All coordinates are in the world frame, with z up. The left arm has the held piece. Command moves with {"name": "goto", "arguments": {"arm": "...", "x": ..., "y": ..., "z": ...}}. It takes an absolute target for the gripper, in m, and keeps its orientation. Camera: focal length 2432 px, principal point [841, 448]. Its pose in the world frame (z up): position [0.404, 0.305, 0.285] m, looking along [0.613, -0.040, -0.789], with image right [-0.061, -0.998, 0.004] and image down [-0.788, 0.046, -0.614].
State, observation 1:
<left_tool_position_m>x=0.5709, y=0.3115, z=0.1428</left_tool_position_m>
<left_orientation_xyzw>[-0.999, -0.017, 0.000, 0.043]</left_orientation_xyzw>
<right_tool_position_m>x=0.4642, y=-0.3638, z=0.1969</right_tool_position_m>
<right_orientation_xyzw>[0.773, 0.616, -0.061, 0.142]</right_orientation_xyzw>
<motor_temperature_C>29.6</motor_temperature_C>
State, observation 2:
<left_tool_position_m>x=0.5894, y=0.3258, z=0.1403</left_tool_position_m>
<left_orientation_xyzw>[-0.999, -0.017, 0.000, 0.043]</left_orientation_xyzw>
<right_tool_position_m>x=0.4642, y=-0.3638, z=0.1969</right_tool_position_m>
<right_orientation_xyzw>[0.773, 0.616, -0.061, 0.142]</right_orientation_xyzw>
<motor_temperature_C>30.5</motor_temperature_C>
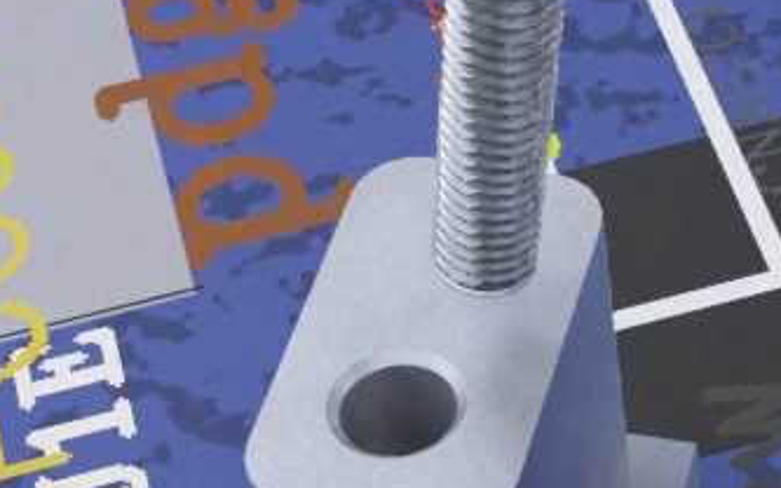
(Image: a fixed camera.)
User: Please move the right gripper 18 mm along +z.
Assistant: {"name": "goto", "arguments": {"arm": "right", "x": 0.4642, "y": -0.3638, "z": 0.2149}}
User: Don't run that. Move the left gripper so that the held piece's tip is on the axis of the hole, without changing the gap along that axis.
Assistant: {"name": "goto", "arguments": {"arm": "left", "x": 0.5783, "y": 0.3364, "z": 0.1403}}
